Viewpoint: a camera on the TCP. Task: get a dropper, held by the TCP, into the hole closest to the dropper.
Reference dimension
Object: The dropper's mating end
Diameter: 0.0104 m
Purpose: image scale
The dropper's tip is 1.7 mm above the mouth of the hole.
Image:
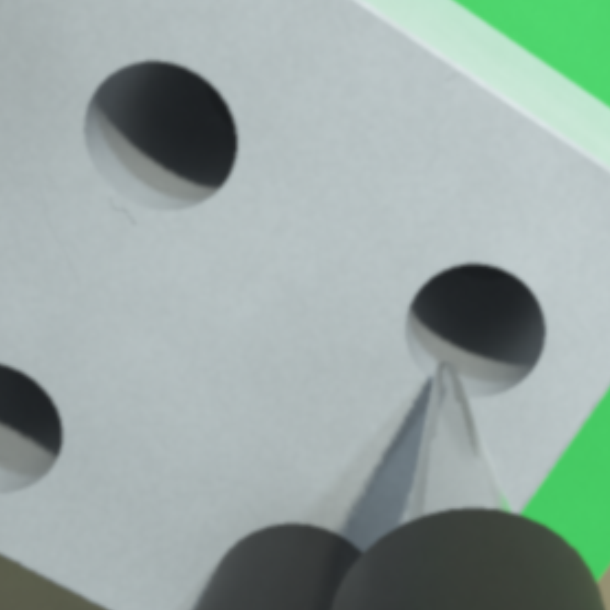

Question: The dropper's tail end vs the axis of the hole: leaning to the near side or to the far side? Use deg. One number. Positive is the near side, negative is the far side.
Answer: -0.8

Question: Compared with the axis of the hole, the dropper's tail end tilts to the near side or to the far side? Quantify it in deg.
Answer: Far side, 0.8 degrees

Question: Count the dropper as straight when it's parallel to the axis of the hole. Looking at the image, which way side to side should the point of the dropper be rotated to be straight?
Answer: Right

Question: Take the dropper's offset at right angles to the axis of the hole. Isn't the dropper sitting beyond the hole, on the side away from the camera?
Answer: Yes

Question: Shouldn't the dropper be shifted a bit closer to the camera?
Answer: Yes

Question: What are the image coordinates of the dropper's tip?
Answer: (445, 371)

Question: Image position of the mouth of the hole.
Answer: (475, 331)

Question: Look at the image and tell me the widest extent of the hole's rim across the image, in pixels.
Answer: 141 px

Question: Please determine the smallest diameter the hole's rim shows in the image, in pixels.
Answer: 133 px

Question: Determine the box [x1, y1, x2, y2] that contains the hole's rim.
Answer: [405, 263, 545, 397]

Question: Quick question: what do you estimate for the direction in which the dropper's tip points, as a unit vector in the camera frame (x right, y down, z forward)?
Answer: [-0.17, -0.33, 0.93]

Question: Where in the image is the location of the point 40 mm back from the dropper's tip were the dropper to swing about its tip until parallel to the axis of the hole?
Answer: (413, 546)

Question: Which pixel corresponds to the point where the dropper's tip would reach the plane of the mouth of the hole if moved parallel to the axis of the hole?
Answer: (446, 365)
